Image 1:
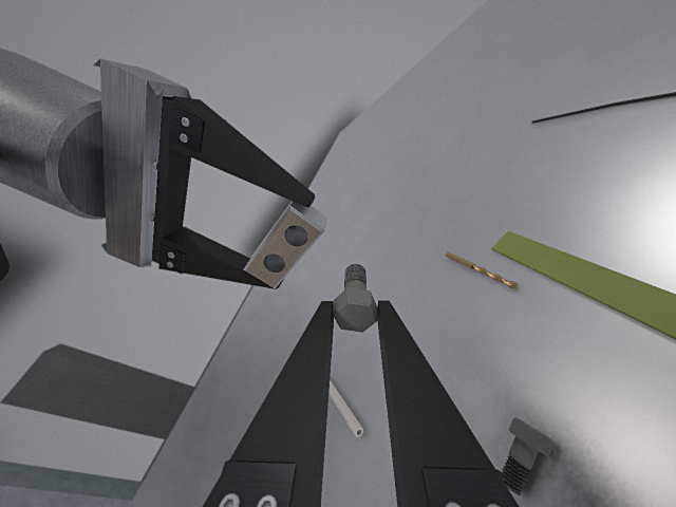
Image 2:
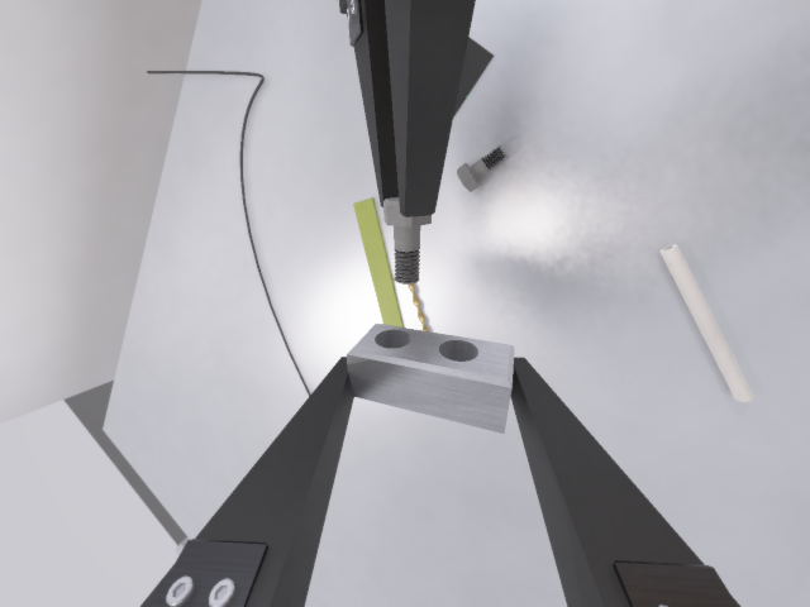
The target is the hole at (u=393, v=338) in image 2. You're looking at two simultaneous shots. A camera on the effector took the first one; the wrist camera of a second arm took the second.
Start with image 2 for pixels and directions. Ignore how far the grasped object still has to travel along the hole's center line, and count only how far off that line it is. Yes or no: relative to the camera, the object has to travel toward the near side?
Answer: Yes

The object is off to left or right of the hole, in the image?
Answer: Right

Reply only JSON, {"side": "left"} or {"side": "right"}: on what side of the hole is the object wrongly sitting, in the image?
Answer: {"side": "right"}

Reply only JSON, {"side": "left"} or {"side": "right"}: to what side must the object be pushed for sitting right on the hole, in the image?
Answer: {"side": "left"}
